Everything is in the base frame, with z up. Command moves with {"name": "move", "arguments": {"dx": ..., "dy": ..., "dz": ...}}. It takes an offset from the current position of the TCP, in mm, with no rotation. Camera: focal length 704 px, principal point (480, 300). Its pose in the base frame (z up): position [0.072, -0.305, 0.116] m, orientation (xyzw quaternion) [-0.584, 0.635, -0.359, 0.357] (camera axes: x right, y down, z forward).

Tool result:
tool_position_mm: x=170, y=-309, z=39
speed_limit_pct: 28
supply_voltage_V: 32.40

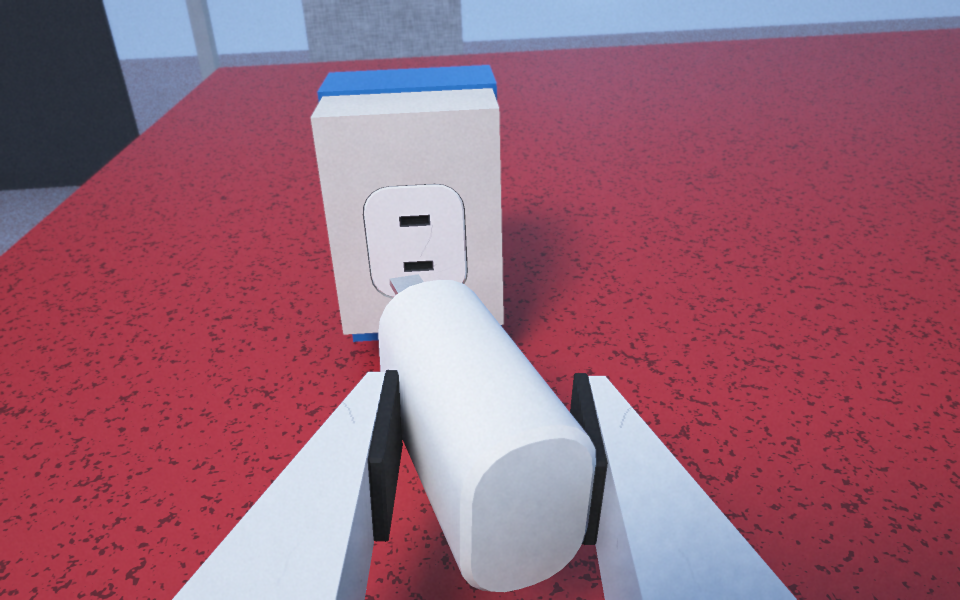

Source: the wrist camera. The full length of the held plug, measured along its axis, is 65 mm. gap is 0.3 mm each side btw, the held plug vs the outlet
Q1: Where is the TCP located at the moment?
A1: x=170, y=-309, z=39
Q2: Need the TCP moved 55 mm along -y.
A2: {"name": "move", "arguments": {"dx": 0, "dy": -55, "dz": 0}}
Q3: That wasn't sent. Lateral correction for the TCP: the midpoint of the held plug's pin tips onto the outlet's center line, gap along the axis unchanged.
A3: {"name": "move", "arguments": {"dx": 0, "dy": -2, "dz": -1}}
